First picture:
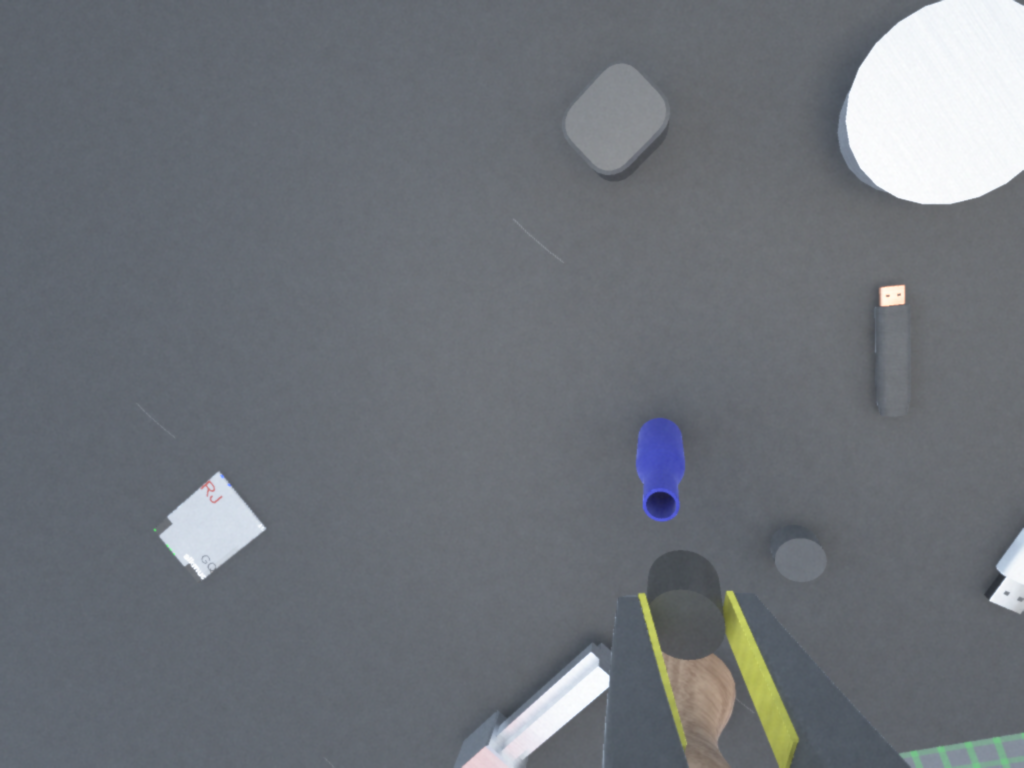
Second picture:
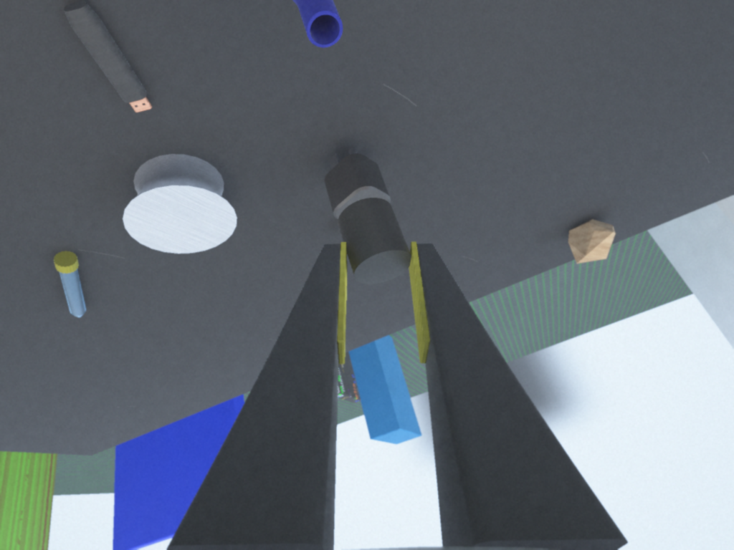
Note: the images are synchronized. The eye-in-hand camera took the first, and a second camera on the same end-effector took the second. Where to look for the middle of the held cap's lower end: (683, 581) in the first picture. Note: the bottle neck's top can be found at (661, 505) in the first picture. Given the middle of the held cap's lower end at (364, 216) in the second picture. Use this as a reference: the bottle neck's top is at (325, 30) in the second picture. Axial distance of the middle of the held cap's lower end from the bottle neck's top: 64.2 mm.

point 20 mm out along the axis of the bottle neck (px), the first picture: (661, 534)
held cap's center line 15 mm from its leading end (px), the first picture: (684, 621)
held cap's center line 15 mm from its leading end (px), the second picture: (382, 264)
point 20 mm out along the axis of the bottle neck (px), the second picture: (339, 69)
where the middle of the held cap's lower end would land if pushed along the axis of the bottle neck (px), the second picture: (316, 66)
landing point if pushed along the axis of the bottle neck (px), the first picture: (674, 471)
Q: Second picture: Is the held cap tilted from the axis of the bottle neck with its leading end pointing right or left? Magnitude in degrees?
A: left, 1.4°
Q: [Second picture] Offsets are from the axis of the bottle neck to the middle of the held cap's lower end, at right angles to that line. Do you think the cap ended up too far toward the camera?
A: No
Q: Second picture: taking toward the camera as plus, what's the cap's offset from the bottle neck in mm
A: -10.4 mm
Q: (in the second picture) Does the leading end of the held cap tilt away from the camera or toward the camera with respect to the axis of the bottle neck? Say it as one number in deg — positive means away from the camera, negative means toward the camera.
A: -1.5
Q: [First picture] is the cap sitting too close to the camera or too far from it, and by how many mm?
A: too close to the camera, 11.3 mm
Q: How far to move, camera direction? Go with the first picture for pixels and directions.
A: 11.3 mm away from the camera.
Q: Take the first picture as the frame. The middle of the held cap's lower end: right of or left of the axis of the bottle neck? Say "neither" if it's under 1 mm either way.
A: right
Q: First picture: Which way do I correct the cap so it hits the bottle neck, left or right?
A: left
